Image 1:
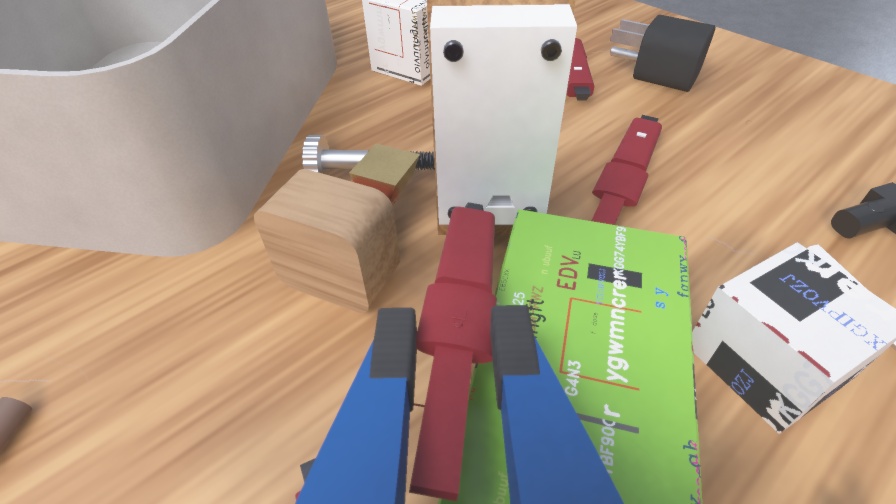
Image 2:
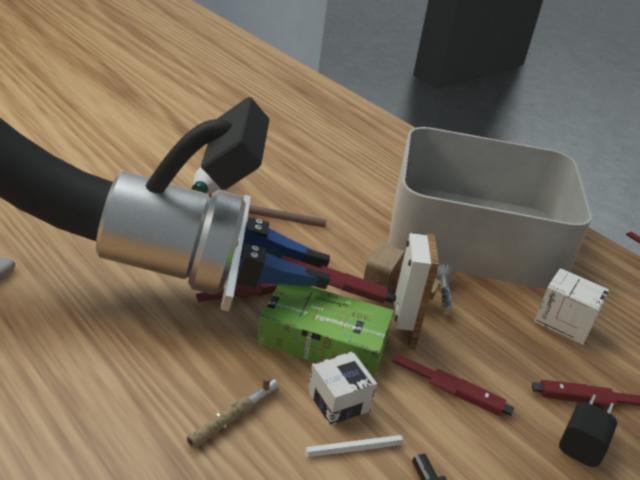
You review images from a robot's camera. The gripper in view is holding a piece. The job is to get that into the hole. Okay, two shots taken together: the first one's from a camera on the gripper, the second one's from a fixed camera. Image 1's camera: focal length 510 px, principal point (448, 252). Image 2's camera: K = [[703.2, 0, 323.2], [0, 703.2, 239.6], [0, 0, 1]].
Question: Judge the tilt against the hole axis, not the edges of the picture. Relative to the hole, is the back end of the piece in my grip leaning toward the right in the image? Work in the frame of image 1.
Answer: No
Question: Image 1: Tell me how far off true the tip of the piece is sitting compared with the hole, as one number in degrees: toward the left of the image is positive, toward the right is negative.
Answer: -4.4°
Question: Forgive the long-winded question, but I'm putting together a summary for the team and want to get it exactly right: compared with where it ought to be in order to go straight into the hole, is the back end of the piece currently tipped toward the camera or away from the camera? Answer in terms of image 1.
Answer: Toward
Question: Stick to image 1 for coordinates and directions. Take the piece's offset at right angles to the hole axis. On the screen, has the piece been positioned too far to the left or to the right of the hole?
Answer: It has been positioned too far to the left.
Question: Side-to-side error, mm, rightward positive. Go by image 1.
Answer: -8 mm
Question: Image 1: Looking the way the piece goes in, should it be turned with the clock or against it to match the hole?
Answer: Against it
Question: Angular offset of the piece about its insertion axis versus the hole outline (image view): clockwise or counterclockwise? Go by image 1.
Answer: clockwise
